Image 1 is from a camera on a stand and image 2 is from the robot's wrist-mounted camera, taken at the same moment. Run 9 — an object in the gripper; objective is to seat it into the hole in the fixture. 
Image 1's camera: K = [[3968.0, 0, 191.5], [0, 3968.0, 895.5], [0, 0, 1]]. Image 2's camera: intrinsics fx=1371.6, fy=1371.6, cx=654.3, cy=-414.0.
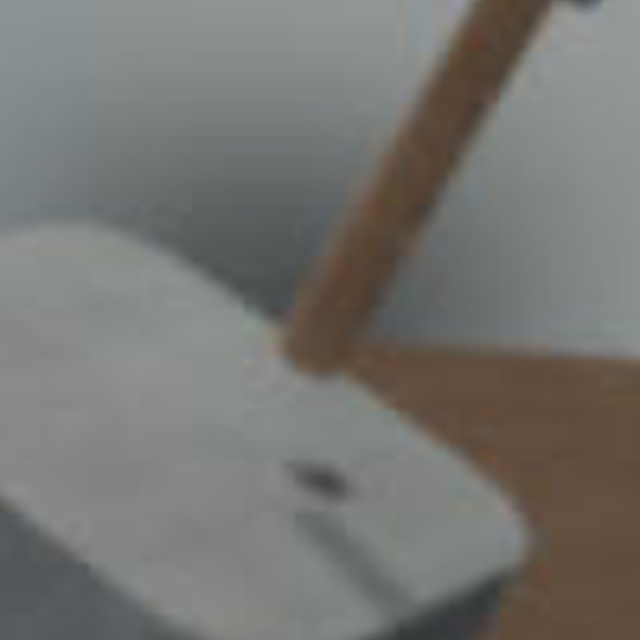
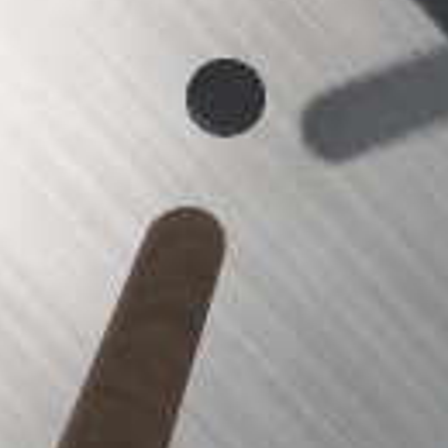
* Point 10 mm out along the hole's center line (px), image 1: [349, 421]
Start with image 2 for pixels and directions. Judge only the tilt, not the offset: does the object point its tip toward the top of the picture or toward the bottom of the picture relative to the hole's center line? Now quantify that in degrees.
Up, 1 deg
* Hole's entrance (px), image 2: [225, 97]
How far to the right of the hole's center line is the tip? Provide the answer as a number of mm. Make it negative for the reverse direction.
0.1
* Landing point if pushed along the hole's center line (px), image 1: [254, 461]
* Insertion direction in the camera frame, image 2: [-0.03, -0.02, 1.00]
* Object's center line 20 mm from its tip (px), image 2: [150, 344]
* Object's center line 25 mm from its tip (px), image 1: [388, 218]
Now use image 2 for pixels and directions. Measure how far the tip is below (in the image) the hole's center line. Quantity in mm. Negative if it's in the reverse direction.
10.8
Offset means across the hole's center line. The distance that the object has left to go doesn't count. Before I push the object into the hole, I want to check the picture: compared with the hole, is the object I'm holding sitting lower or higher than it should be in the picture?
lower
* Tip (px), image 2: [184, 246]
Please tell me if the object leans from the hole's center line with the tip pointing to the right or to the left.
Left
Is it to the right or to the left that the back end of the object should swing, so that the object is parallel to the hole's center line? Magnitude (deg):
Left, 7 deg
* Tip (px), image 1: [308, 357]
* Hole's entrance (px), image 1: [319, 478]
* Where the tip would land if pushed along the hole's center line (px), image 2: [227, 178]
